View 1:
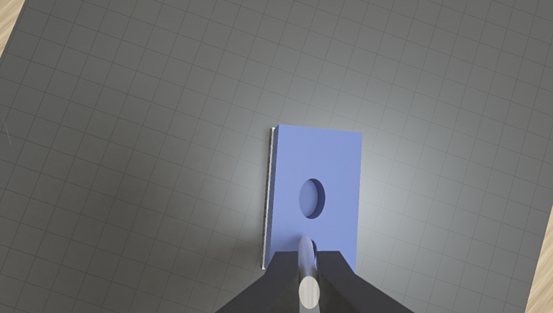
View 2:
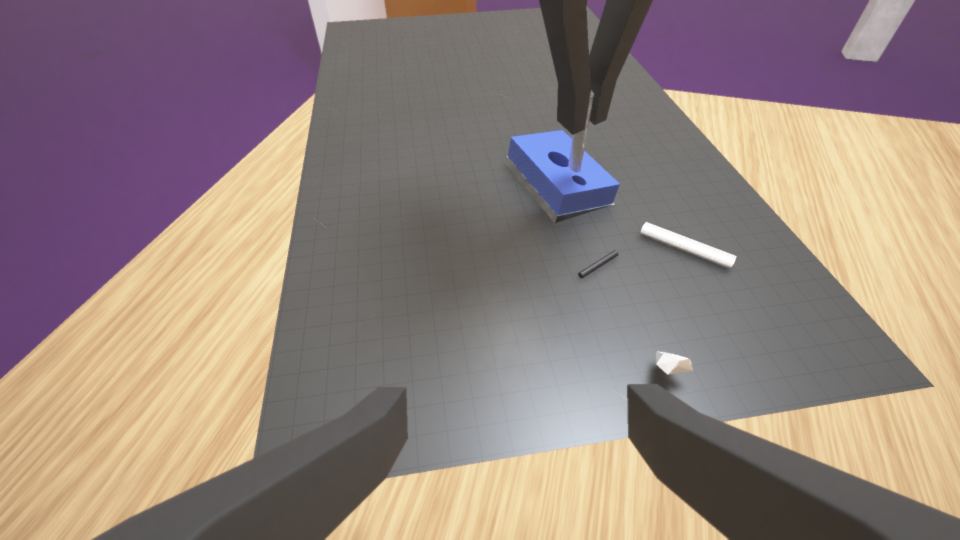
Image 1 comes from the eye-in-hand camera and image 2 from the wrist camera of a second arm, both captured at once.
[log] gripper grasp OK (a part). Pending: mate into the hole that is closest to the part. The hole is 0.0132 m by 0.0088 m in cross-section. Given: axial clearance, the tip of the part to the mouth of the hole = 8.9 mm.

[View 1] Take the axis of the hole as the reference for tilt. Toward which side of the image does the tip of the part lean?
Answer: Right
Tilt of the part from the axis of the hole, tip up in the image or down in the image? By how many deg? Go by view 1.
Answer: up, 5 degrees
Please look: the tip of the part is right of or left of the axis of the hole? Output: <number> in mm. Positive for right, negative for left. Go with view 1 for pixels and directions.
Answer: -4
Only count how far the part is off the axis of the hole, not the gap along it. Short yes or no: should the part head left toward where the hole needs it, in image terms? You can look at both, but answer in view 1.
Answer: No
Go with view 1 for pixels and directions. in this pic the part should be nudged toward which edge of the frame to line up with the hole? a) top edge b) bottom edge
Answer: b
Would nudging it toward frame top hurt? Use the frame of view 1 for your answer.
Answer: Yes
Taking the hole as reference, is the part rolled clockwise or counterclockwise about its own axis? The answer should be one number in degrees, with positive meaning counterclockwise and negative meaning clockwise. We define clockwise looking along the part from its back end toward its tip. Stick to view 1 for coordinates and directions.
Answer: 6
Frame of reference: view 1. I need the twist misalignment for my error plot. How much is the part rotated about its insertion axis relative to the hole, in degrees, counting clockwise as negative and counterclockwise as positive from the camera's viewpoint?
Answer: 6°
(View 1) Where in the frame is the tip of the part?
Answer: [305, 247]
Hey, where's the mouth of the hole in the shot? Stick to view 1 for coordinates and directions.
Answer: [309, 251]
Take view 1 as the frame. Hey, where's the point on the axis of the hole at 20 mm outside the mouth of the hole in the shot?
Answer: [319, 258]
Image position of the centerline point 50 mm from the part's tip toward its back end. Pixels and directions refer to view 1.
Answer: [308, 281]
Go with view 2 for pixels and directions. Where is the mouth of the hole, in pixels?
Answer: [579, 179]
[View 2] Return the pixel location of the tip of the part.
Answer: [574, 167]
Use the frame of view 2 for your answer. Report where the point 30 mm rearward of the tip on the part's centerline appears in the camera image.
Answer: [579, 133]
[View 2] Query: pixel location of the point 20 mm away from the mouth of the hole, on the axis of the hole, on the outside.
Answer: [586, 155]
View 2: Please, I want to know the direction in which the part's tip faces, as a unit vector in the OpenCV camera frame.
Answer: [0.05, 0.56, 0.82]
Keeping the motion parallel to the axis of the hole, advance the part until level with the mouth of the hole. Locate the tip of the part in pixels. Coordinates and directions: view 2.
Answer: [571, 178]
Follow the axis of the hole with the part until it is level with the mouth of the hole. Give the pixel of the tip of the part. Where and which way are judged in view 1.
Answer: [301, 244]
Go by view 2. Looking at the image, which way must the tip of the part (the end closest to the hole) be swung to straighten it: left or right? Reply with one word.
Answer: left
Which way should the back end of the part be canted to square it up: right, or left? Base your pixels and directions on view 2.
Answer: It should be canted right.
